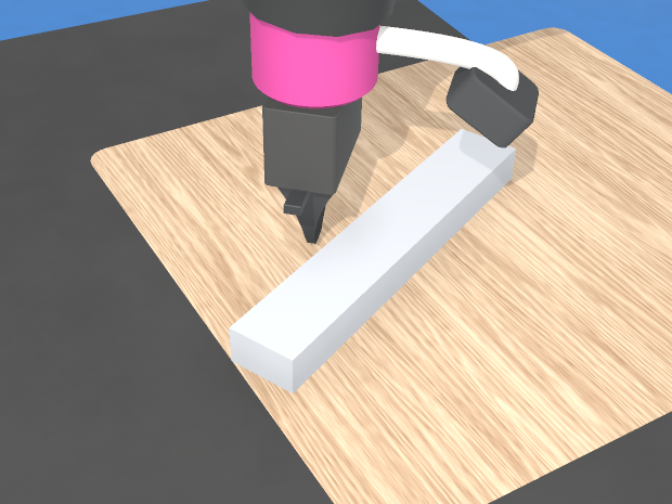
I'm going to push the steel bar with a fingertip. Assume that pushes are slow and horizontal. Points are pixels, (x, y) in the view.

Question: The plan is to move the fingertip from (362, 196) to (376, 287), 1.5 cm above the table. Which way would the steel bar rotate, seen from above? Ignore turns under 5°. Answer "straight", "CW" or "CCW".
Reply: CCW
